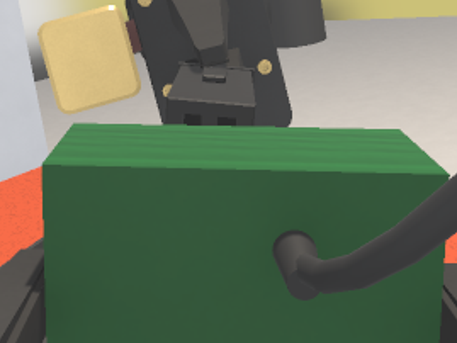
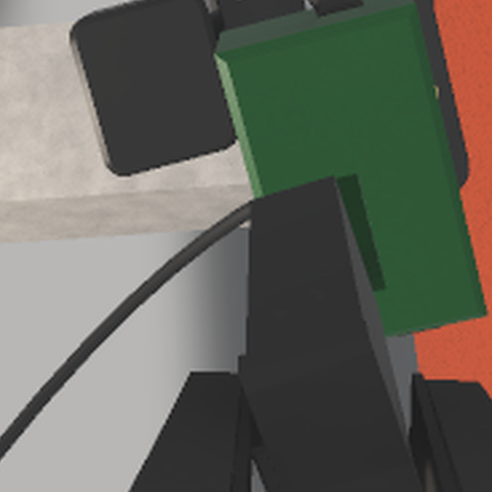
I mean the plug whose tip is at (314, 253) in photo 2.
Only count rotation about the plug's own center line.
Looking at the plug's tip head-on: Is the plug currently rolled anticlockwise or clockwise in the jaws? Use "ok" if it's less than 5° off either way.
clockwise

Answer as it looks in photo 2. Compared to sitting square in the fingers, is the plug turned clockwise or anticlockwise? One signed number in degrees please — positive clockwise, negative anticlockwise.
-18

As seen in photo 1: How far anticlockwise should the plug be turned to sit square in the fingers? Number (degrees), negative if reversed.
18
